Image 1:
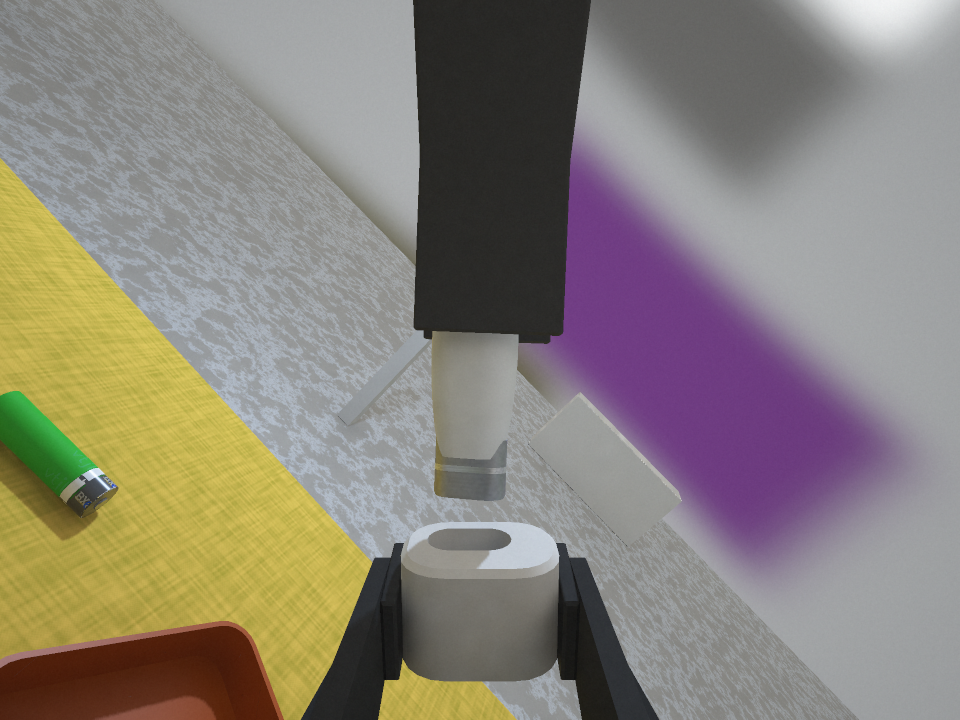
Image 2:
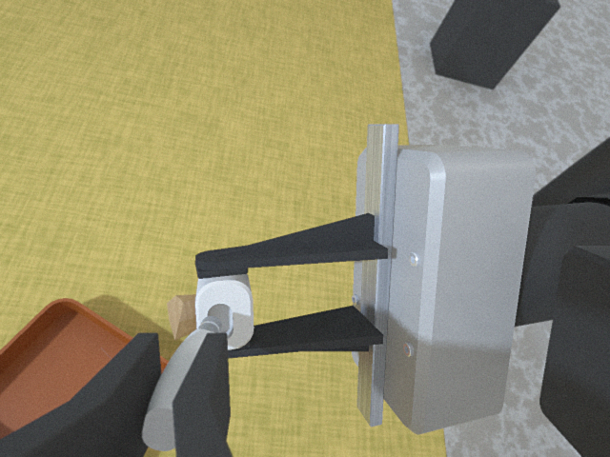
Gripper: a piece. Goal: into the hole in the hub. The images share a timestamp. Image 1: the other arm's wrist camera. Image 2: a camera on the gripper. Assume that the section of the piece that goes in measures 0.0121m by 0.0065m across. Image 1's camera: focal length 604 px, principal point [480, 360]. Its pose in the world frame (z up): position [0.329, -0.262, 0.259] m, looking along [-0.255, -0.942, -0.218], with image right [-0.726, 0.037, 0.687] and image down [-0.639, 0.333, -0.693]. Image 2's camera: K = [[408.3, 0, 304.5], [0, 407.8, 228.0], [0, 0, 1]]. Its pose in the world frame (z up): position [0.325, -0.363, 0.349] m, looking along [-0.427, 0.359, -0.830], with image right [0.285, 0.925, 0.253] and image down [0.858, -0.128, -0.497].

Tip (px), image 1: [469, 496]
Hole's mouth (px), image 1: [469, 538]
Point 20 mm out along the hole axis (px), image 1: [469, 419]
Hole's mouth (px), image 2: [220, 322]
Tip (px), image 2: [210, 332]
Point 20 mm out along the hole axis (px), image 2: [220, 355]
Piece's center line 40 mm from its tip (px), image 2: [168, 418]
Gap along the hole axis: 6.1 mm
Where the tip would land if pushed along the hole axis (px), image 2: [210, 323]
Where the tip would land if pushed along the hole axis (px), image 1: [469, 530]
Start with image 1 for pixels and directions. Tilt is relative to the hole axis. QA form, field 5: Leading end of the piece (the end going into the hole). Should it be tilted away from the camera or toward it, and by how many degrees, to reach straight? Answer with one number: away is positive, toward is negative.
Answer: 12°
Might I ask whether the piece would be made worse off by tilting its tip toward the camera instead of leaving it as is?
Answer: Yes
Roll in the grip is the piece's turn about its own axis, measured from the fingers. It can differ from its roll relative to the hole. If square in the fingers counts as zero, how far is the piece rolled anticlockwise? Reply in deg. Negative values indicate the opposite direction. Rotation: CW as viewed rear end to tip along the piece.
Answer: -14
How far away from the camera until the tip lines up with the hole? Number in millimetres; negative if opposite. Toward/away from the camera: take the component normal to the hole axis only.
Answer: -3.2
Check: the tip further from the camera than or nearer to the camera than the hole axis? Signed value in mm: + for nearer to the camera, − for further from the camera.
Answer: -3.2
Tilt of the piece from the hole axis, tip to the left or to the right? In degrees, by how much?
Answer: Left, 2°
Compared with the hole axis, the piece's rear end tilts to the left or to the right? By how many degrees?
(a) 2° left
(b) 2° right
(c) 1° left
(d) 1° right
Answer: b
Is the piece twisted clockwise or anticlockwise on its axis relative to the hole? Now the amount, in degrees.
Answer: Clockwise, 14°
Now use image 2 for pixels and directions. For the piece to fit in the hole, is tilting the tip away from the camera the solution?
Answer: No
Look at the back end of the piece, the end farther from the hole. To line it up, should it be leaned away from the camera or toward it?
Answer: Away
